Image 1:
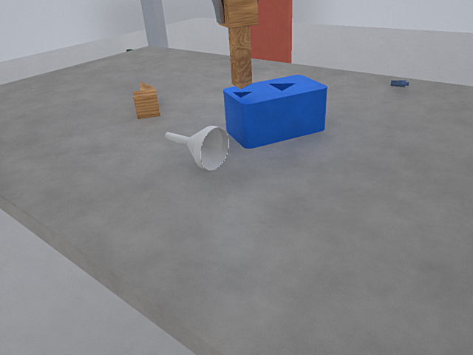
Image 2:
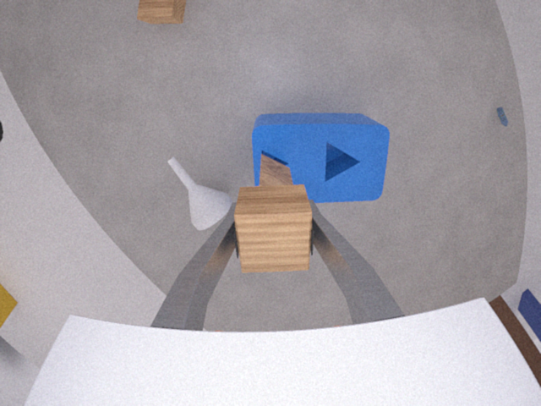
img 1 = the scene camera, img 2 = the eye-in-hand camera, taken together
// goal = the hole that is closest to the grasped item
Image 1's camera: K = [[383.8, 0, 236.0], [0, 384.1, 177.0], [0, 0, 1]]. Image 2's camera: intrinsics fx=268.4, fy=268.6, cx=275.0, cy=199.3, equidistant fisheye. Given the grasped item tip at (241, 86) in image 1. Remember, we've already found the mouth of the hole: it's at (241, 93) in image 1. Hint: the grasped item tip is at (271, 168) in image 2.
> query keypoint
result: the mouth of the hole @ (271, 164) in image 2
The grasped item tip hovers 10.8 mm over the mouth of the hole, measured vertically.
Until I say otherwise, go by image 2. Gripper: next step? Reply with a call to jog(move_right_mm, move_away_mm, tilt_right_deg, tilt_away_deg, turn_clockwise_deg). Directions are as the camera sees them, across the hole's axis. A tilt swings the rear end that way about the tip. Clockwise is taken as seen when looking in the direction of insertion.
jog(0.0, 0.0, 0, 0, 0)

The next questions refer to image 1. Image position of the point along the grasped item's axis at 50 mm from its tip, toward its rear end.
(239, 48)

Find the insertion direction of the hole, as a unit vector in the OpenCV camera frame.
[0.06, 0.86, 0.50]

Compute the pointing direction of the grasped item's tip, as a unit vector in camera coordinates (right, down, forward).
[0.06, 0.86, 0.50]

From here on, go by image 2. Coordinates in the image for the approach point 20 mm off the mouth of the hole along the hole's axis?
(271, 172)

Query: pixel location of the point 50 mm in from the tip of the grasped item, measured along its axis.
(272, 192)

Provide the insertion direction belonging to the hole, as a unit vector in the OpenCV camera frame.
[-0.03, -0.46, 0.89]

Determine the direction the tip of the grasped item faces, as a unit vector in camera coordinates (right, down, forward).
[-0.03, -0.46, 0.89]

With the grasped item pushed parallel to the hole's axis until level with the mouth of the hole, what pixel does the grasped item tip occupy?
(271, 164)

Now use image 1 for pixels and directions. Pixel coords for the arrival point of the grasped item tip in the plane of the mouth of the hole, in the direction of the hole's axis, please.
(241, 93)

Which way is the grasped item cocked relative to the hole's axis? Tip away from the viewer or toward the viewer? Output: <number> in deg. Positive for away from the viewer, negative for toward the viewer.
0
